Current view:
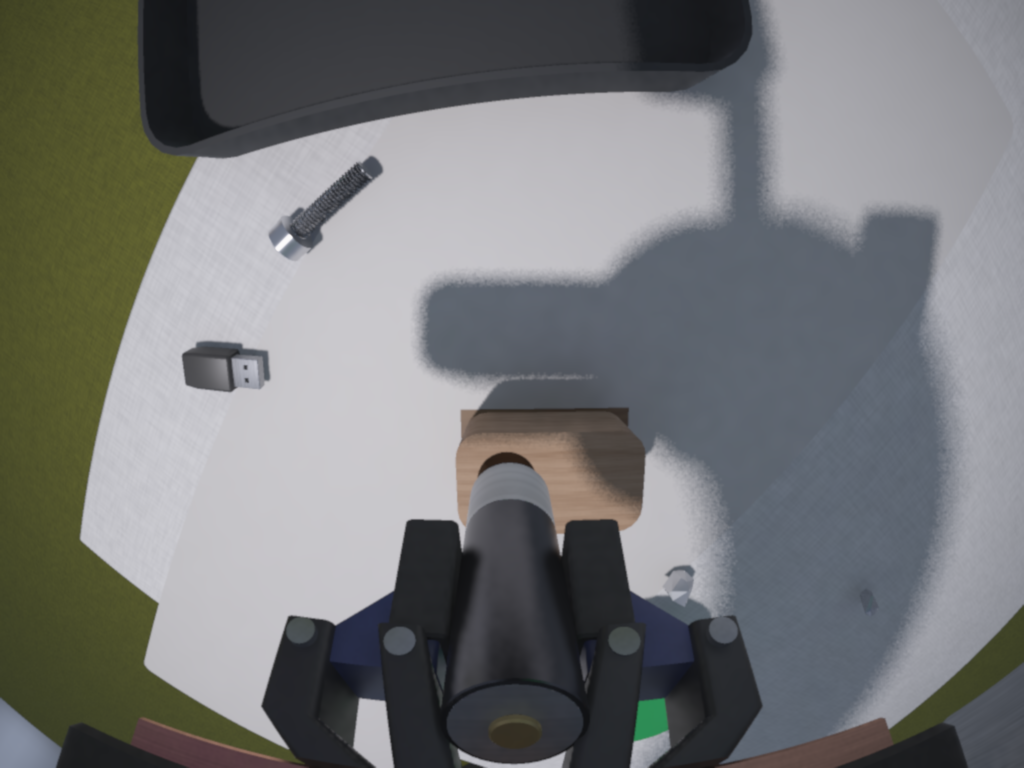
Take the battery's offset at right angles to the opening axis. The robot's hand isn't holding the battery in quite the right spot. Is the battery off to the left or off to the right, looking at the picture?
It's off to the right.

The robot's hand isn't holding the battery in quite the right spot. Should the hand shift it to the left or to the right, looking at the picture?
It should shift it to the left.

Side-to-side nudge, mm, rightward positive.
-0.9 mm

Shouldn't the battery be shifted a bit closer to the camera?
No

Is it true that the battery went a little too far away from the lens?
No

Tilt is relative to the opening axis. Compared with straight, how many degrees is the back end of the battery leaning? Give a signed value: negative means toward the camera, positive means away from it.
+5°
